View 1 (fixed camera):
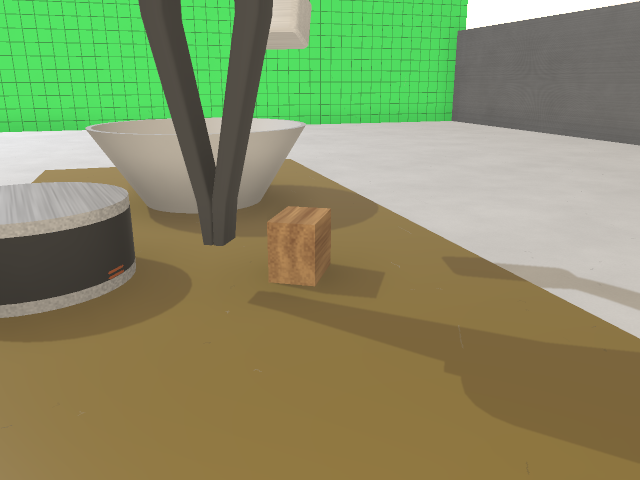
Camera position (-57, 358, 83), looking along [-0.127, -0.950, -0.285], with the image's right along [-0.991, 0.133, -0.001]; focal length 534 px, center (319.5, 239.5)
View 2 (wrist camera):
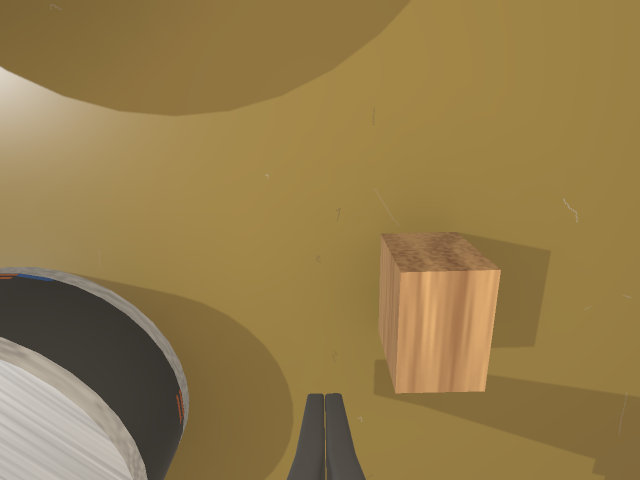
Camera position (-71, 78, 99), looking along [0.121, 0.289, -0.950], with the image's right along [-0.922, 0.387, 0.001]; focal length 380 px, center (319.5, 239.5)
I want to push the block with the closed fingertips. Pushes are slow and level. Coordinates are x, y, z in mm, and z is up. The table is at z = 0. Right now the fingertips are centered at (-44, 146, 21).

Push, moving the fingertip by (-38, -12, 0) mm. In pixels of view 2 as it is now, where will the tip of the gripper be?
(455, 326)

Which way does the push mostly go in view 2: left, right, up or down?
right

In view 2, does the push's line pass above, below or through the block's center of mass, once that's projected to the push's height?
Below it

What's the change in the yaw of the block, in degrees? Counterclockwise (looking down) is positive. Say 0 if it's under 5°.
38

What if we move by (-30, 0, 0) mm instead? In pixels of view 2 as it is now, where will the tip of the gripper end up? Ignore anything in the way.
(436, 376)
